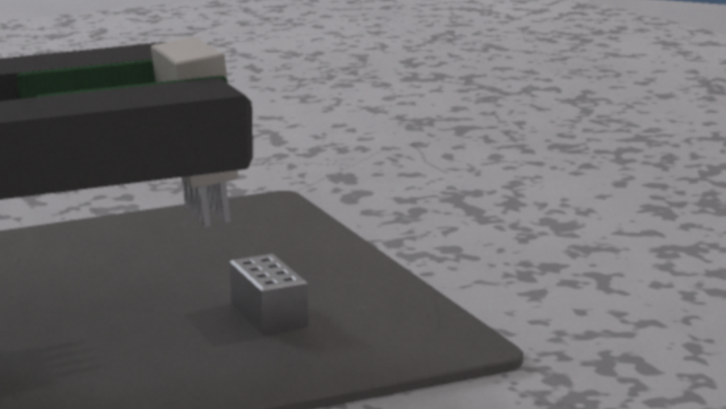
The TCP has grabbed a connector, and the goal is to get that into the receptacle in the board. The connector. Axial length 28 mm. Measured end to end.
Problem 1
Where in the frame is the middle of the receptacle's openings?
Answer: [267, 270]

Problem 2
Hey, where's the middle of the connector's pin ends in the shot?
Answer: [207, 213]

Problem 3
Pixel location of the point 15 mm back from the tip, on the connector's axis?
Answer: [196, 128]

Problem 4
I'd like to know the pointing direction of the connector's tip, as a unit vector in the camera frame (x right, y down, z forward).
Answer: [0.13, 0.91, 0.40]

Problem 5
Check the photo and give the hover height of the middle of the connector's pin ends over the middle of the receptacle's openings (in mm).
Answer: 11.9

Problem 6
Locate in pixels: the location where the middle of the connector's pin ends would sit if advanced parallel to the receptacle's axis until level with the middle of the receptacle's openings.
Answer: [209, 279]

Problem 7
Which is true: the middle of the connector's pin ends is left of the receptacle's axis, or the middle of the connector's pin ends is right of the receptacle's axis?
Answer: left

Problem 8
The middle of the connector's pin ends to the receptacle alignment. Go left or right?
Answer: right

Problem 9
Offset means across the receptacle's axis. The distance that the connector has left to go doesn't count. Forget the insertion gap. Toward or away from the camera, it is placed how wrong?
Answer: Too much toward the camera

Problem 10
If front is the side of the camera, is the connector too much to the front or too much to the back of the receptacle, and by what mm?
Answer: Too much to the front, 3.7 mm.

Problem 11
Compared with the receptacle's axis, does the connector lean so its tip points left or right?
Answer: right

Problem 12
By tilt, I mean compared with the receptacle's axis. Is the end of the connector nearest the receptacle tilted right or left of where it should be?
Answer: right

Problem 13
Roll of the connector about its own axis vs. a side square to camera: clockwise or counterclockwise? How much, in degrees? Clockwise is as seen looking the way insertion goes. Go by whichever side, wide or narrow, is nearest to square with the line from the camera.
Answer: 15 degrees counterclockwise
